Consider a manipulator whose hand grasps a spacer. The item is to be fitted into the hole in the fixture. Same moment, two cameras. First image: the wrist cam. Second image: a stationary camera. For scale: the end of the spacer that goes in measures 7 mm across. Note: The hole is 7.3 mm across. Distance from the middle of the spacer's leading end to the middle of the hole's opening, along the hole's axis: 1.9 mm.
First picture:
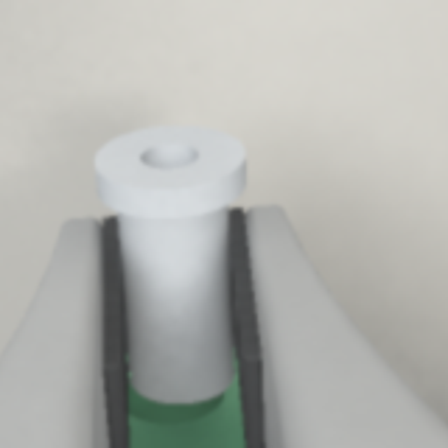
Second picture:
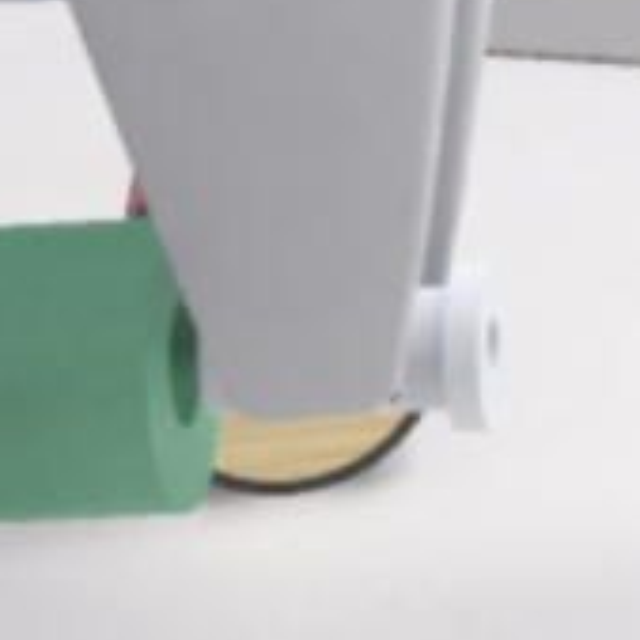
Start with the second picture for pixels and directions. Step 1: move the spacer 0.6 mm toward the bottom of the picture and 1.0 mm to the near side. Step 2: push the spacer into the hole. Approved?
No. That move goes the wrong way. Tilt the spacer's tail end 2° toward the top of the picture, pivoting on its tip. Shift the spacer 0.6 mm toward the bottom of the picture and 1.0 mm to the far side. Then push it straight in.
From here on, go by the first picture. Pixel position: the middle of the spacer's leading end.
(182, 375)
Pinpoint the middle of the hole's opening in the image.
(170, 393)
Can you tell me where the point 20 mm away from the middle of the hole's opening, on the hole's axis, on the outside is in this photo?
(153, 127)
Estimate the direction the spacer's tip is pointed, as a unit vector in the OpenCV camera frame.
[0.09, 0.86, 0.50]
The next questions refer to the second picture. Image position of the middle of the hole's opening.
(185, 364)
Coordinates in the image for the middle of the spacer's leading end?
(213, 352)
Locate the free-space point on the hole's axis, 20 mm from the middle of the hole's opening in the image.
(530, 346)
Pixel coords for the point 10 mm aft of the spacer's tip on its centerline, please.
(386, 350)
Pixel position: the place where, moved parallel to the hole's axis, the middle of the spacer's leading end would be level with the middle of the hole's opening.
(180, 354)
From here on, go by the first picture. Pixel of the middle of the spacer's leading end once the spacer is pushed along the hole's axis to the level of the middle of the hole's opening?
(183, 399)
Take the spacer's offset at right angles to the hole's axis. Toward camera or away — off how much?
0.8 mm toward the camera.
